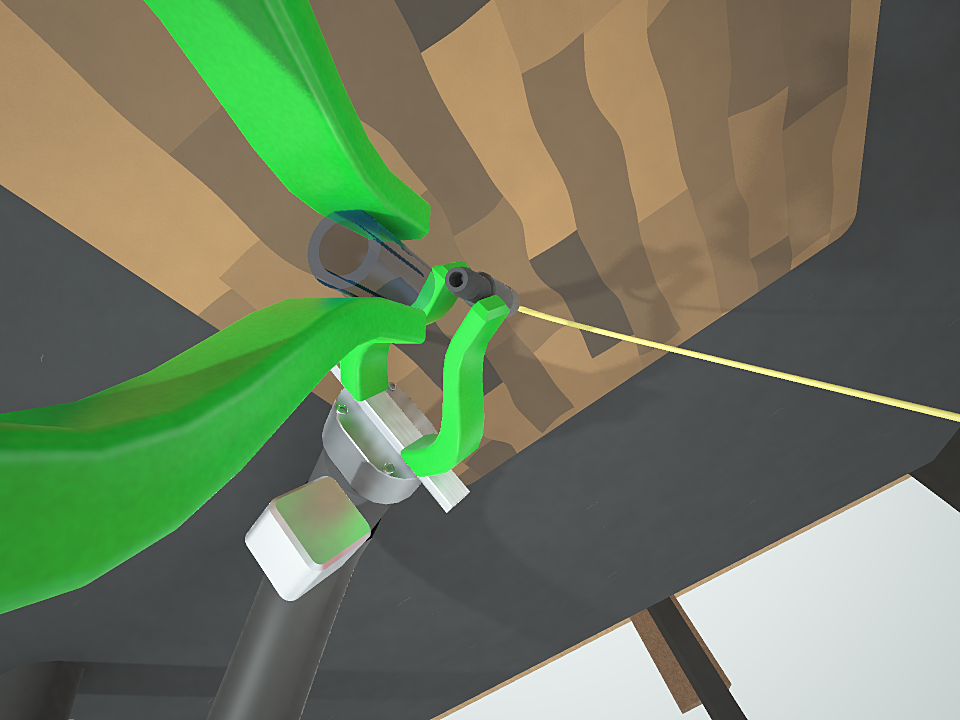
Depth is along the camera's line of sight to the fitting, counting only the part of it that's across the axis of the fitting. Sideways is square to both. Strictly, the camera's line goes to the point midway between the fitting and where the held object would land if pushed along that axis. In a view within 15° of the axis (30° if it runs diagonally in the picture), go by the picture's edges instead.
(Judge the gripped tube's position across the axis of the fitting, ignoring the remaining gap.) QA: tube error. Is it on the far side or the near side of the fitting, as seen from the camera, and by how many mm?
Near side, 3.5 mm
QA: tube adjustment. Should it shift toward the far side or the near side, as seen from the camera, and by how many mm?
Far side, 3.5 mm
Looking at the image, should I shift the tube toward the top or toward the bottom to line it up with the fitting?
Shift it toward the top of the image.
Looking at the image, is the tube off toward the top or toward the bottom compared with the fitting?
It's off toward the bottom of the image.
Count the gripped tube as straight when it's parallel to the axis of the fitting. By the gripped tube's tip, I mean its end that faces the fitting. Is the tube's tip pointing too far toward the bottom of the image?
Yes
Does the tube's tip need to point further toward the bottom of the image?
No
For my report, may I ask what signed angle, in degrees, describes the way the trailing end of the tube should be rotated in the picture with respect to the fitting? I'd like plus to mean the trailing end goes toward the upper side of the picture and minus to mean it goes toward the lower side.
-7°
